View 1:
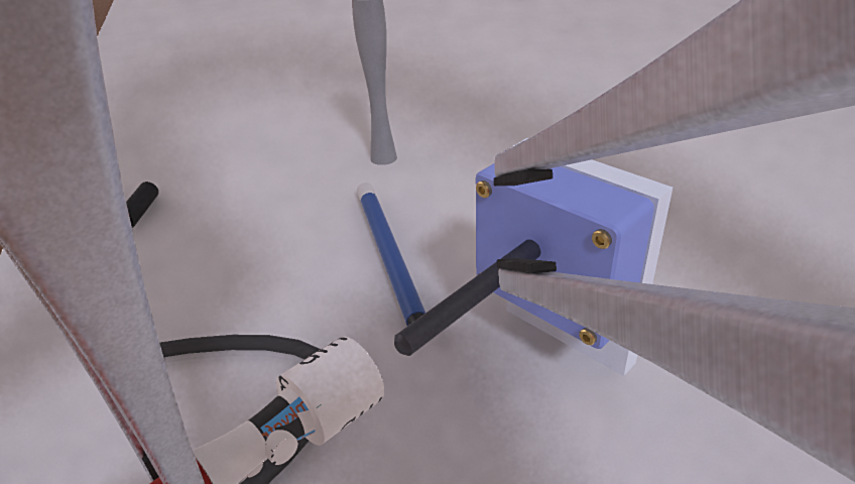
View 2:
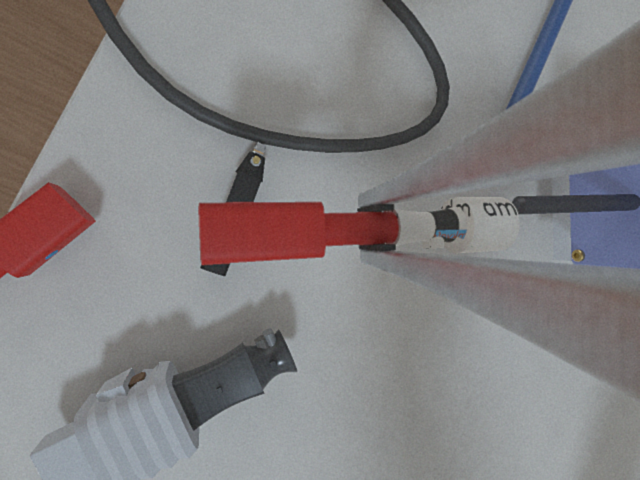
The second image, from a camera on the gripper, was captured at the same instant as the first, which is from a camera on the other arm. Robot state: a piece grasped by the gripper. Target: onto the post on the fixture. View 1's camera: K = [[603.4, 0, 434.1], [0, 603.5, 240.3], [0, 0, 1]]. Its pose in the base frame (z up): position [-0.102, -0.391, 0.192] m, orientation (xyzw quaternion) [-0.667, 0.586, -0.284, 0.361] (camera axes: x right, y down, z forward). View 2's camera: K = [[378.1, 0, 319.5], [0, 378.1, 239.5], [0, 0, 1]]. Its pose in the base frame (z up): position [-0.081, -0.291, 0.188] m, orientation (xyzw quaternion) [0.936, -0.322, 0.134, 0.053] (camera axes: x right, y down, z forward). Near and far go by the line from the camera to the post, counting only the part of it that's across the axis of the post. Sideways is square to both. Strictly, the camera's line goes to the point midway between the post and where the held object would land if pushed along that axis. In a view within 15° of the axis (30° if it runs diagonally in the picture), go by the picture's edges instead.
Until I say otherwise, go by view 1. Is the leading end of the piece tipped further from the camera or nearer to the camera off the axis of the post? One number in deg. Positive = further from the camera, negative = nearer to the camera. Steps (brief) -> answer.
If it were straight, the piece would be seen about 68° from end-on
It's seen about 66° from end-on
Its tail end leans 68 - 66 = 2° nearer to the camera, so its leading end points further from the camera
=> +2

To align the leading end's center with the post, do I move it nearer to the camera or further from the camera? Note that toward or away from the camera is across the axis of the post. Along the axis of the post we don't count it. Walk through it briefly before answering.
View 1: leading end at x=360, y=368, post at x=399, y=347
View 2: leading end at x=498, y=223, post at x=515, y=205
Let g be the gap along the axis, d the offset away from view 1's camera, and s the offset downward in view 1
s ≈ -1.8 mm
In view 1 it looks 11.3 mm out along the axis: 0.9 g + 0.44 d = 11.3
In view 2 it looks 6.5 mm across the axis (down is positive): -0.58 d + 0.82 s = 6.5
Solving: g = 19.3 mm, d = -13.8 mm
=> Further

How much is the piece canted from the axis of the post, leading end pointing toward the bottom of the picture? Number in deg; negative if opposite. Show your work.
Leading end at x=360, y=368
30 mm back along its center line: x=259, y=438
If it were straight, that would be at x=261, y=441
The difference has a component of 3.8 px toward the top of the picture
At about 4.36 px/mm, that's 3.8 / 4.36 = 0.9 mm
Its tail end leans asin(0.9 / 30) = 2° that way, so its leading end points toward the bottom of the picture
=> +2
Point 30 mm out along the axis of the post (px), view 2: x=452, y=207
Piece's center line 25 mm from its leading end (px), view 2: x=439, y=225
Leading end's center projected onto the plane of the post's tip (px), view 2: x=540, y=222
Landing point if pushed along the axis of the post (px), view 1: x=413, y=329
